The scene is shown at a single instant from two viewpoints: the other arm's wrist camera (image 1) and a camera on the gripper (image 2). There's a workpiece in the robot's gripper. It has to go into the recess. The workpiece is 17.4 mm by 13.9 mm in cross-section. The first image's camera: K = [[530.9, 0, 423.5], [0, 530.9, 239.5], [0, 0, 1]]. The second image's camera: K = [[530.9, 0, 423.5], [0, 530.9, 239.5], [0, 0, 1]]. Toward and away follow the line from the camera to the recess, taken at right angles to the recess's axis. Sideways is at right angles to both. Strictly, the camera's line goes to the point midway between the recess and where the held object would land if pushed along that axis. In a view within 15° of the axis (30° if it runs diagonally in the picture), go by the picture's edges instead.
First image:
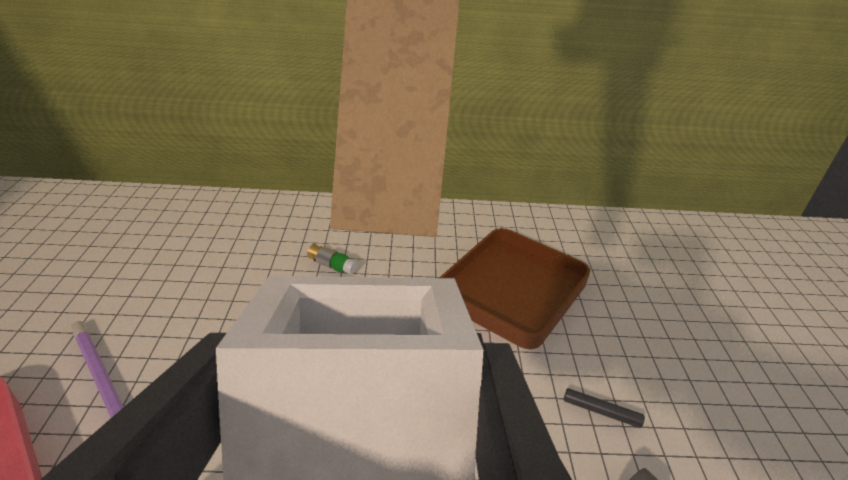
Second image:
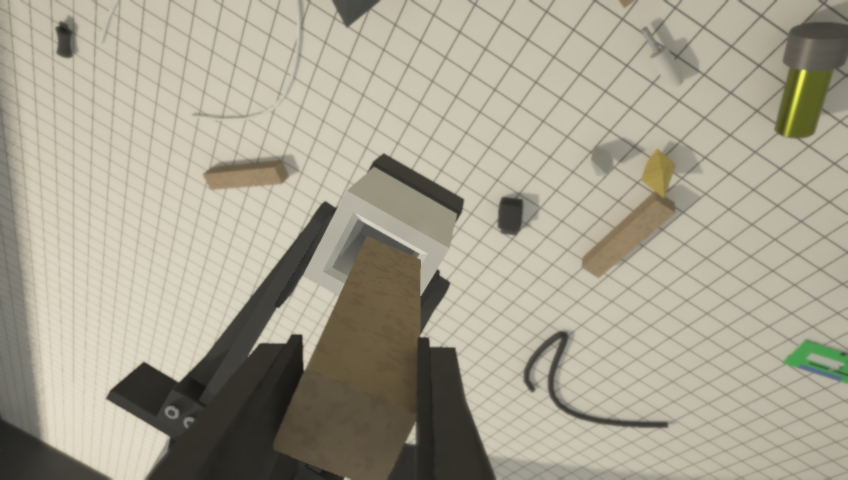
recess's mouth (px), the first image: (358, 306)
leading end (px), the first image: (381, 229)
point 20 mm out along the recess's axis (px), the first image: (359, 189)
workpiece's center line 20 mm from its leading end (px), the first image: (390, 113)
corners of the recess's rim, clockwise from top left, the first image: (299, 287), (421, 289), (429, 329), (278, 328)
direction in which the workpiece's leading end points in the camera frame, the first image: [-0.09, 0.99, 0.10]
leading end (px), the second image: (384, 268)
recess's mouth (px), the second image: (374, 262)
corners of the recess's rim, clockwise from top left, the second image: (356, 220), (419, 255), (391, 303), (330, 269)
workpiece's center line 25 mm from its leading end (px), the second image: (377, 295)
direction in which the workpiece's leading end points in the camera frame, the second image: [0.00, -0.23, 0.97]
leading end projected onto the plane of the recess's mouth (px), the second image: (391, 254)
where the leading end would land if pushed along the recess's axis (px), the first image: (379, 296)

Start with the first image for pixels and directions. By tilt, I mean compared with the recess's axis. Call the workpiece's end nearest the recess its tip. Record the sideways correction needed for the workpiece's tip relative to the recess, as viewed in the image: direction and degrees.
Right, 4°

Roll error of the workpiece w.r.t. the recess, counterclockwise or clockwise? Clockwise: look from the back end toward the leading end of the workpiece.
counterclockwise

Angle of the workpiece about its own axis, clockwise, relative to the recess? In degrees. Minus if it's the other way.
-4

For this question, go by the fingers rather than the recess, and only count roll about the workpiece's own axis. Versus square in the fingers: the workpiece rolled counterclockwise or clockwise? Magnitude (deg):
23° clockwise

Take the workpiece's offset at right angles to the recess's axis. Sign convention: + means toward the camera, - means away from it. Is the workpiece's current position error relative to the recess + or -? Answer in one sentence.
The error is -.

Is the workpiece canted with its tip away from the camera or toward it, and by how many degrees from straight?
Tip toward the camera, 7°

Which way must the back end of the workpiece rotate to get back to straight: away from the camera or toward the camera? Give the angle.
Toward the camera, 7°
